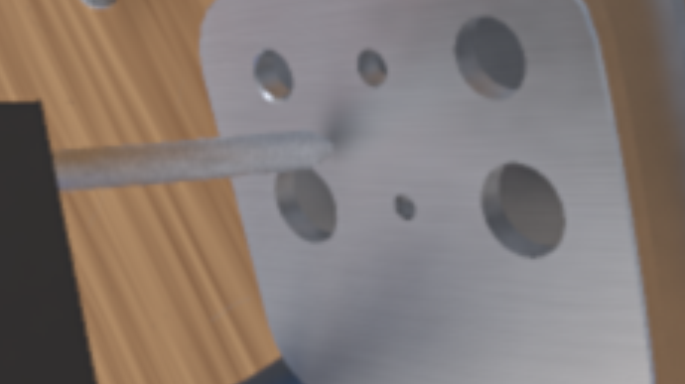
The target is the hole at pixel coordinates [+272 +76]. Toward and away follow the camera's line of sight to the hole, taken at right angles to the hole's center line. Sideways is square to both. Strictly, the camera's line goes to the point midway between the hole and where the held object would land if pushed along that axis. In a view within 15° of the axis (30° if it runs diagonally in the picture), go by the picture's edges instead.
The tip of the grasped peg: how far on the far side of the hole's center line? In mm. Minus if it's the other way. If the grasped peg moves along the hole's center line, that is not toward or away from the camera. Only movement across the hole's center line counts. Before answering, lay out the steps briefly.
Leading end at (328,147), hole at (272,76)
Gap along the axis ≈ 0.6 mm
Pushed straight in, it lands at (331,145)
Its miss has a component of 23.9 px nearer to the camera
Scale that way ≈ 4.57 px/mm
Offset = 23.9 / 4.57 = 5.2 mm
Answer: -5.2
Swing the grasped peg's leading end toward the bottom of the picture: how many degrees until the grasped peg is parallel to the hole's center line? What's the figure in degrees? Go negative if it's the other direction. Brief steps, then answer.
Leading end at (328,147)
30 mm back along its center line: (126,165)
If it were straight, that would be at (167,227)
The difference has a component of 71.8 px toward the top of the picture
At about 7.71 px/mm, that's 71.8 / 7.71 = 9.3 mm
Its tail end leans asin(9.3 / 30) = 18° that way, so its leading end points toward the bottom of the picture
Answer: -18
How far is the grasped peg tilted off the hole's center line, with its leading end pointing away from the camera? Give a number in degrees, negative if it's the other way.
-13
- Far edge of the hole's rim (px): (258,83)
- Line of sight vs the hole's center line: 50 degrees
